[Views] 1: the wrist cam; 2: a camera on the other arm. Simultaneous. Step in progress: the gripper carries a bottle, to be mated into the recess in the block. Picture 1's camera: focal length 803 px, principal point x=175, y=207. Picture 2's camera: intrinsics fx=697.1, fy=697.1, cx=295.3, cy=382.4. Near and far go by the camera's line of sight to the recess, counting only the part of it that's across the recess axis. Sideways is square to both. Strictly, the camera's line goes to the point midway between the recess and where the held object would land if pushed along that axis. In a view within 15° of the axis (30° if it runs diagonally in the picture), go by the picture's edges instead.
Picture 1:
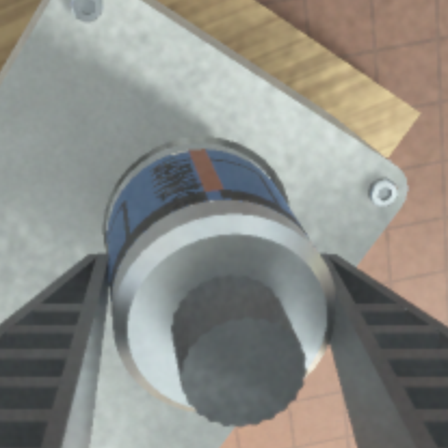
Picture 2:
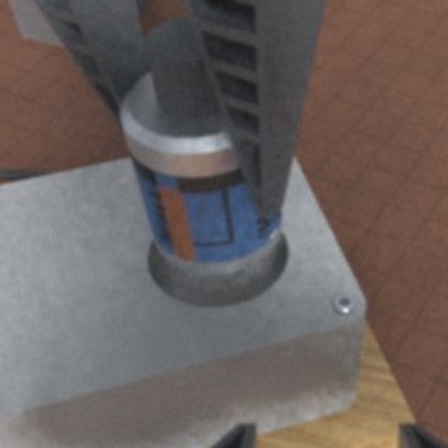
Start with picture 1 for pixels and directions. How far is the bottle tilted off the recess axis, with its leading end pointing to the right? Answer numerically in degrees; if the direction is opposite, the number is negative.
1
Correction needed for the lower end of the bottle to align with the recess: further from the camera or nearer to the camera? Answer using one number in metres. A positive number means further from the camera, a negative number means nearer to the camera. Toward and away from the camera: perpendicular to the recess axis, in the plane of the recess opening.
0.0028
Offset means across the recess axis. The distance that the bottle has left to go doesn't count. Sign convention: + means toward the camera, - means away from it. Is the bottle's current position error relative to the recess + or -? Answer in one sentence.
The error is +.
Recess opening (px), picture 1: x=197, y=227
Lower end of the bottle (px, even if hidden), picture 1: x=194, y=224
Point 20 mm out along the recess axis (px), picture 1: x=216, y=272
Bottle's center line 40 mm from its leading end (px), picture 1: x=231, y=334
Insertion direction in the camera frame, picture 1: [-0.12, -0.35, 0.93]
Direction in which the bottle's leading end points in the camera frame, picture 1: [-0.10, -0.36, 0.93]
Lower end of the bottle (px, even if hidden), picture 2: x=219, y=232
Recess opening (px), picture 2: x=218, y=253
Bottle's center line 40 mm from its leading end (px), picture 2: x=194, y=85
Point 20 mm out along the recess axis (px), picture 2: x=208, y=190
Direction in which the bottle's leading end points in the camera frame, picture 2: [0.04, 0.57, 0.82]
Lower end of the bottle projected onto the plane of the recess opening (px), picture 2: x=221, y=245
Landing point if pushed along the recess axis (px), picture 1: x=191, y=215
